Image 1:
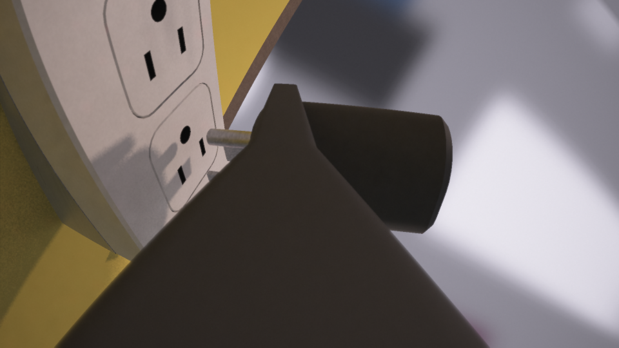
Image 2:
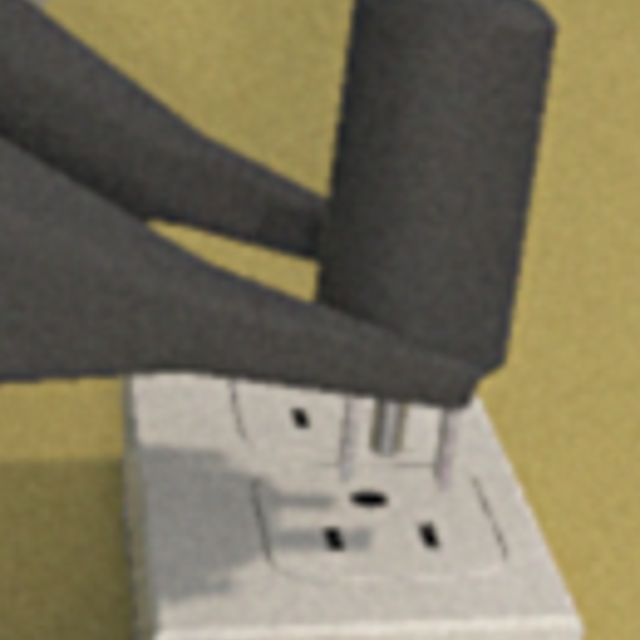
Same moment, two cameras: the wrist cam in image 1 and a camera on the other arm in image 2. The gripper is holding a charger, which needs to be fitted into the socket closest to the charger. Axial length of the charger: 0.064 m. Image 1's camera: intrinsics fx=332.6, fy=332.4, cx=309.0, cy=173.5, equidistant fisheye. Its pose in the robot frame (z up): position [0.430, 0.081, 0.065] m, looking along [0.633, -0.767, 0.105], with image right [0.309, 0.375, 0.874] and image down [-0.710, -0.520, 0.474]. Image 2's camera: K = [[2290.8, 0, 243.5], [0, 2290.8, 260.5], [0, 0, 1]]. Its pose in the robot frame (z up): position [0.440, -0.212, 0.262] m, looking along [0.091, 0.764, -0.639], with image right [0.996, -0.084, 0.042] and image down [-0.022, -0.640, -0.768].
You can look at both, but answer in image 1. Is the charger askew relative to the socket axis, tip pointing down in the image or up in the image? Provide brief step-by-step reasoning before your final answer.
Tip at [213, 152]
50 mm back along its center line: [388, 171]
If it were straight, that would be at [382, 202]
The difference has a component of 31.6 px up in the image
At about 3.76 px/mm, that's 31.6 / 3.76 = 8.4 mm
Its back end leans asin(8.4 / 50) = 10° that way, so its tip points down in the image
Final answer: Down
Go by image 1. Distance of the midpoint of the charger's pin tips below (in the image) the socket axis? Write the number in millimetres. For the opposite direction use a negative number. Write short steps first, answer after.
Tip at [213, 152], socket at [189, 149]
Gap along the axis ≈ 7.8 mm
Pushed straight in, it lands at [191, 145]
Its miss has a component of 4.0 px up in the image
Scale that way ≈ 3.33 px/mm
Offset = 4.0 / 3.33 = 1.2 mm
Final answer: -1.2
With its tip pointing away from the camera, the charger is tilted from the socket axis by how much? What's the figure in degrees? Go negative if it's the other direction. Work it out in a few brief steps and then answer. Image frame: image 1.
If it were straight, the charger would be seen about 64° from end-on
It's seen about 64° from end-on
Its back end leans 64 - 64 = 0°
Final answer: 0
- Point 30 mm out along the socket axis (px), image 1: [282, 177]
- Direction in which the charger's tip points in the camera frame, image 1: [-0.98, -0.11, 0.16]
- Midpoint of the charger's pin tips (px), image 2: [388, 466]
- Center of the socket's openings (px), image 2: [375, 519]
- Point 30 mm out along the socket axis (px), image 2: [383, 311]
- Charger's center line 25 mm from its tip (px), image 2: [414, 284]
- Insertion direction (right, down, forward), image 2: [-0.01, 0.93, 0.36]
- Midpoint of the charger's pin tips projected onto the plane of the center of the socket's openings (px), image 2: [386, 518]
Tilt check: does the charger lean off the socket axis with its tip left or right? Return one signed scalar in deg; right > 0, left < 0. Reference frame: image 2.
-6
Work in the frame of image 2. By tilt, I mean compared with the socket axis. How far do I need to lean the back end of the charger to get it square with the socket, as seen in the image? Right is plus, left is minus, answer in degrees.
-6°
